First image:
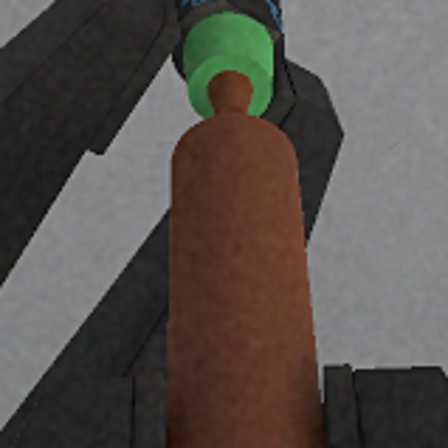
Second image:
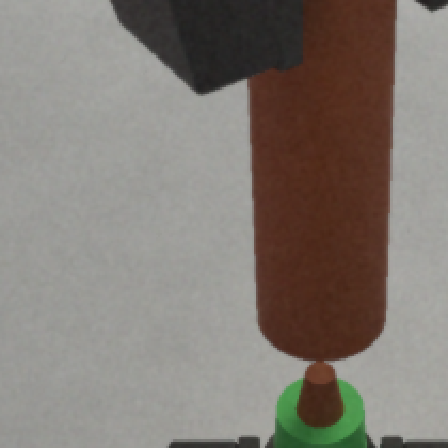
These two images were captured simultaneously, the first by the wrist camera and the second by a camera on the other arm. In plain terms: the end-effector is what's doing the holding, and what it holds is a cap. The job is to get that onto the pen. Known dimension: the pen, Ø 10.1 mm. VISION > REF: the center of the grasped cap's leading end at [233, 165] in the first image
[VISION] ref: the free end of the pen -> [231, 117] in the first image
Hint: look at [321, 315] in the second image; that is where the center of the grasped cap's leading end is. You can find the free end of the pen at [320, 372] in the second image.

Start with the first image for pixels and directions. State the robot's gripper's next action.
It's lined up and straight, so slide it straight on.
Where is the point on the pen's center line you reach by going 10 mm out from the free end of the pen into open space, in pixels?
[234, 173]
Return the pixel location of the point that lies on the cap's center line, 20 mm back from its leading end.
[239, 295]
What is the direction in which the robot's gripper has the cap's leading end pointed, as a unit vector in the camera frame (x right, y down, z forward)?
[0.00, -0.38, 0.92]
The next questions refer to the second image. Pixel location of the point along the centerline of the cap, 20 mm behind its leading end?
[321, 153]
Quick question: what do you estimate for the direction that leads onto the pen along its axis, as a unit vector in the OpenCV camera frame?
[0.00, 0.85, 0.52]
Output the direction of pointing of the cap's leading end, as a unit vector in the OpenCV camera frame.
[0.00, 0.85, 0.52]
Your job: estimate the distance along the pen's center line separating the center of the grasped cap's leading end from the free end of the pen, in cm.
0.82 cm
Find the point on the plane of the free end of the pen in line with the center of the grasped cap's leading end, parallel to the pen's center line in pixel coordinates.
[321, 374]
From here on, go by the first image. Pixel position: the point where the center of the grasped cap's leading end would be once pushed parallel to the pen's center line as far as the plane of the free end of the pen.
[231, 119]
